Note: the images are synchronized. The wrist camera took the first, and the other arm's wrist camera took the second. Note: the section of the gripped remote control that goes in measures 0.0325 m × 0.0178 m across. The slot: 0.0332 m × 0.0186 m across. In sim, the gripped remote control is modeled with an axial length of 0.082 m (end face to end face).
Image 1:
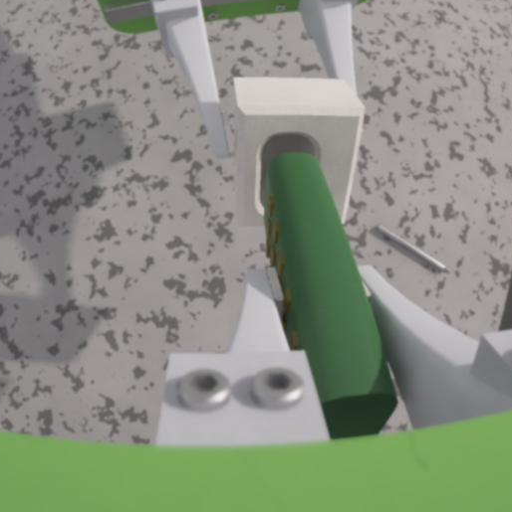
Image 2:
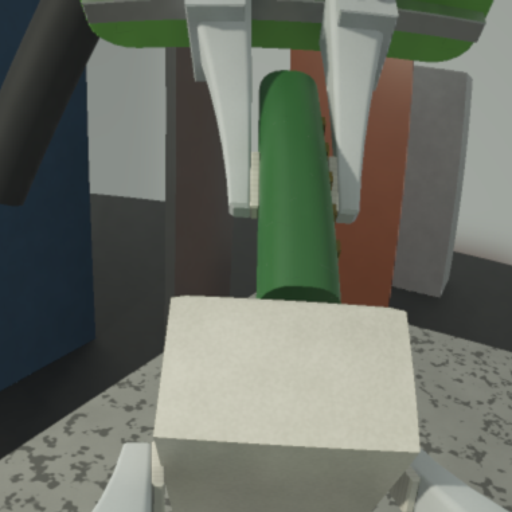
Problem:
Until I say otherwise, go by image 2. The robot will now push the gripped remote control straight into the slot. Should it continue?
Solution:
Yes. It's lined up and straight, so guide it straight in.
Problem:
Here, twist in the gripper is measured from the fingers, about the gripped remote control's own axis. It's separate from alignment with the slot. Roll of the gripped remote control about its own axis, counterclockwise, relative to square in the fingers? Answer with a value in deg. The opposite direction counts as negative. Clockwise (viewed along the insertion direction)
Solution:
0
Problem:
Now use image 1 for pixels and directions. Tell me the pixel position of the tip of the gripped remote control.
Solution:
(291, 195)
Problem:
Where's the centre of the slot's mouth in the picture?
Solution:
(287, 178)
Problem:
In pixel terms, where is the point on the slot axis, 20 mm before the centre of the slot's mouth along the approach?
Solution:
(296, 213)
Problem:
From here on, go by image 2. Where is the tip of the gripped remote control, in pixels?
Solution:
(295, 330)
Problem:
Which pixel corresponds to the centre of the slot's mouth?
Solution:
(295, 369)
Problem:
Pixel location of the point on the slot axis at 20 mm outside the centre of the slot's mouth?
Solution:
(295, 295)
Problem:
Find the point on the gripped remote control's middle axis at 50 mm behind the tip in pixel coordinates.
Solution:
(291, 180)
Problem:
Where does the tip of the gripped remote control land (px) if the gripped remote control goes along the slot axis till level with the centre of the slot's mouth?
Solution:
(295, 369)
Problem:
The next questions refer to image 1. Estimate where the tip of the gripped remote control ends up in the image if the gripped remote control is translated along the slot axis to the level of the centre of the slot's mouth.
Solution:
(287, 178)
